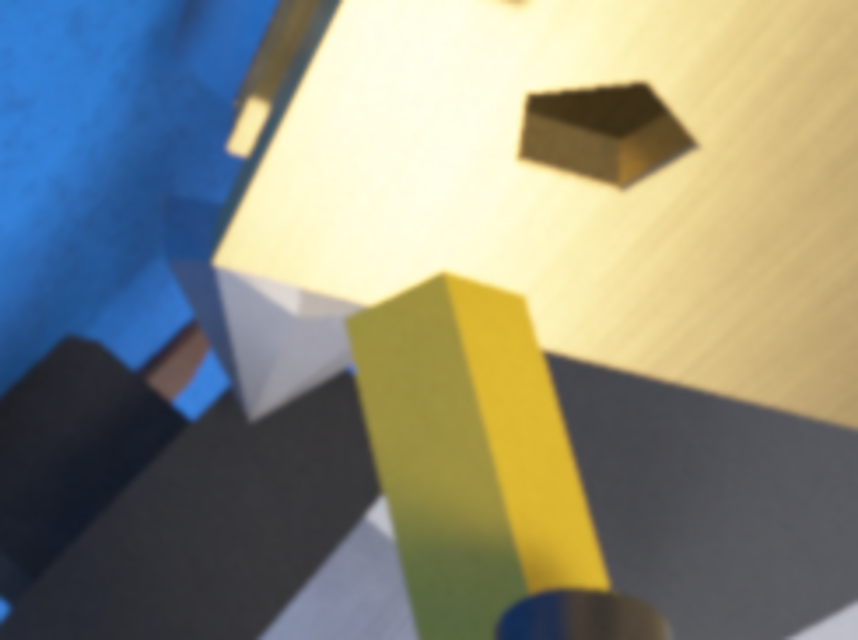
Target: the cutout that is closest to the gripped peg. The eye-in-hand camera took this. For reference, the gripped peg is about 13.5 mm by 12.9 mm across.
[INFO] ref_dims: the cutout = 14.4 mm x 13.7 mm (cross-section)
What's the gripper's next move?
Tilt the gripped peg's back end 17° to the left, pivoting on its tip. Twist it 13° clockwise, as seen from its back end. Move the gripped peg 11.8 mm to the right. Then push it straight in.
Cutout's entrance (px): (601,137)
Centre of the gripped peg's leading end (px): (432,321)
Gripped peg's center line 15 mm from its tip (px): (479,505)
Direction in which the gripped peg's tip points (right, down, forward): [-0.24, -0.88, 0.42]
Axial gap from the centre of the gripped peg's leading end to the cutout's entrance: 17.4 mm
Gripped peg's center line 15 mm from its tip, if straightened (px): (414,509)
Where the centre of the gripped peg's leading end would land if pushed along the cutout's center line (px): (450,128)
